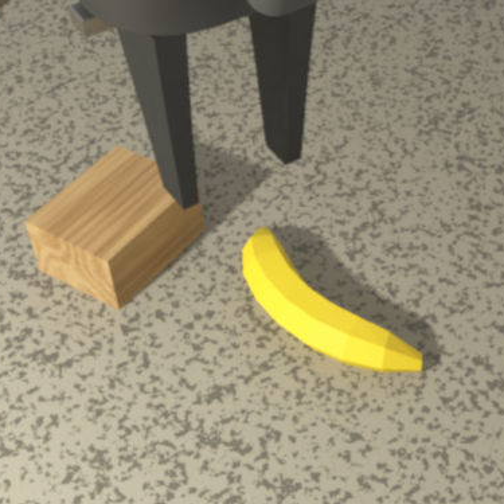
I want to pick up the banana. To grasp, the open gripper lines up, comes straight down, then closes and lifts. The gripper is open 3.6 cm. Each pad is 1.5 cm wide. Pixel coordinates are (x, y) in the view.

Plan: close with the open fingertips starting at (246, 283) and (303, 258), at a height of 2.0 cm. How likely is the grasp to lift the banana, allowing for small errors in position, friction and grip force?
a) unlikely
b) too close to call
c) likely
b
